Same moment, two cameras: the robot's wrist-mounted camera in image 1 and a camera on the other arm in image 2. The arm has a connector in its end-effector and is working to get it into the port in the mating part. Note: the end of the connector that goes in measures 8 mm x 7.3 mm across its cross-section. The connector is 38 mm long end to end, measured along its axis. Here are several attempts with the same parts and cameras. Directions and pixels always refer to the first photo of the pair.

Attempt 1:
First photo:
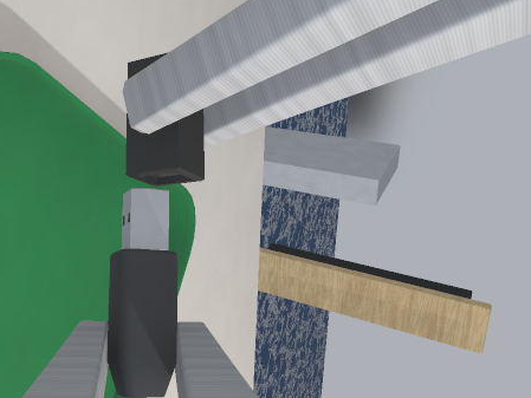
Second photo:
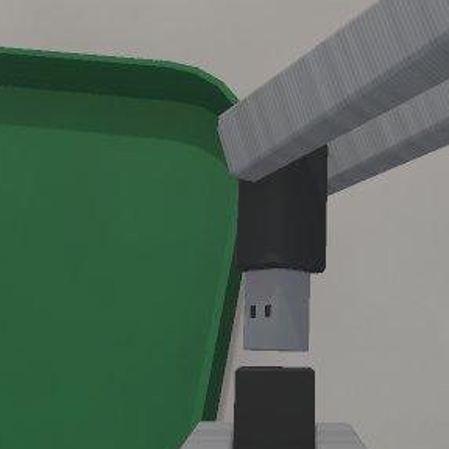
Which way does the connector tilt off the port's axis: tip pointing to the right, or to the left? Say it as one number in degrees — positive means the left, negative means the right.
-1
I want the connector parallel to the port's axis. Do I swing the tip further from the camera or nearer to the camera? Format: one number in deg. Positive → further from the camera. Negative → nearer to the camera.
-1
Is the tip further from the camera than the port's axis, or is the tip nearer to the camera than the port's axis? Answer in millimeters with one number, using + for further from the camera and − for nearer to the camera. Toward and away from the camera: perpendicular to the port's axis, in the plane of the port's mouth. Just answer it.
+1.9
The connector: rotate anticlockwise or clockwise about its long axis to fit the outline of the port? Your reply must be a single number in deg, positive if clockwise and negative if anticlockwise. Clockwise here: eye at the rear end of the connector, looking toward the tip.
+40
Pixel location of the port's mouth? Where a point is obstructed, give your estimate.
(165, 178)
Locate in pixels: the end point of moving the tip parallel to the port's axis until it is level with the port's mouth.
(144, 180)

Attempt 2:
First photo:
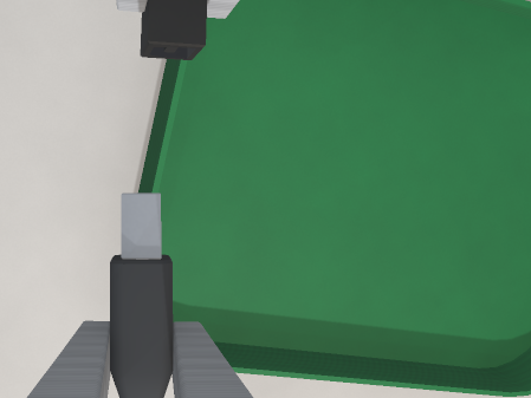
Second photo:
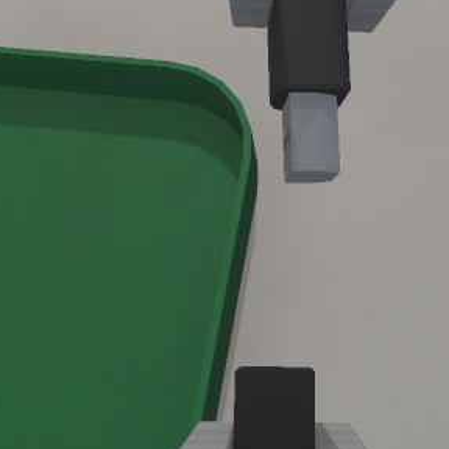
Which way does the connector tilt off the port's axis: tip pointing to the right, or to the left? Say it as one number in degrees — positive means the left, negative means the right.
+2
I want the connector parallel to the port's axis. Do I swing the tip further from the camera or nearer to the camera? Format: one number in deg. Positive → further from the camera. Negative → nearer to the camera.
+1
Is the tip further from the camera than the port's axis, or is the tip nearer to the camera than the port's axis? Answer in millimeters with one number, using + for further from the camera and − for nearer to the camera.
-2.6
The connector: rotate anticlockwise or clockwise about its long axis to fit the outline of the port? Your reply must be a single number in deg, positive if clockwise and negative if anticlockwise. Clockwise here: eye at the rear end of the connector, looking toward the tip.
+7
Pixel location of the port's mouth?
(171, 52)
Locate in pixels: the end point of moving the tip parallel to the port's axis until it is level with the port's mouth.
(146, 48)

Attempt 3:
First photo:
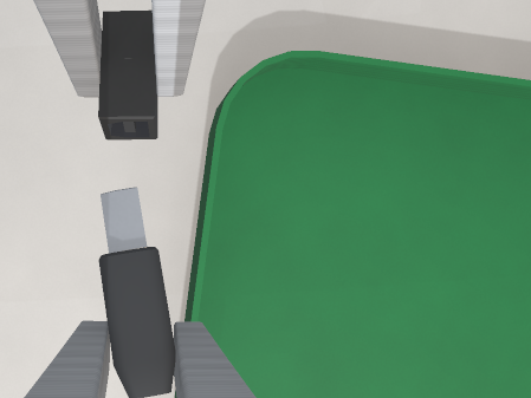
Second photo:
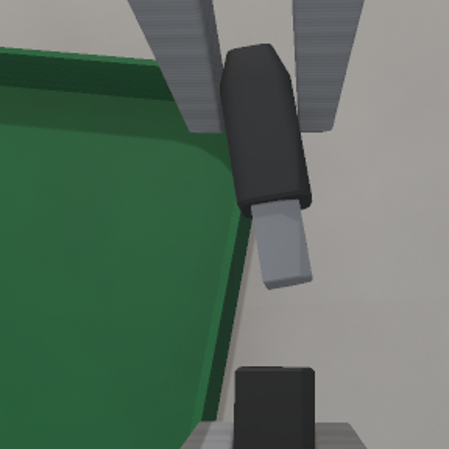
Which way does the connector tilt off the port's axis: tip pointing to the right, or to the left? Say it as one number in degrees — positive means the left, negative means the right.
+10
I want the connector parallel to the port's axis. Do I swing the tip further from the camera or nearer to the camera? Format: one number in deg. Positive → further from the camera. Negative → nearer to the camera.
+3
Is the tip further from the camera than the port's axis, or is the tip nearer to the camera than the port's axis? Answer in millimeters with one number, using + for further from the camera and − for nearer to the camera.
+3.4
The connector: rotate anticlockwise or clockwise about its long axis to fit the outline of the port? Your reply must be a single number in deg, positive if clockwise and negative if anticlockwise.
-4
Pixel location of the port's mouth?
(129, 129)
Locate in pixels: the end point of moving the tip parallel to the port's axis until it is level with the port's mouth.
(121, 135)
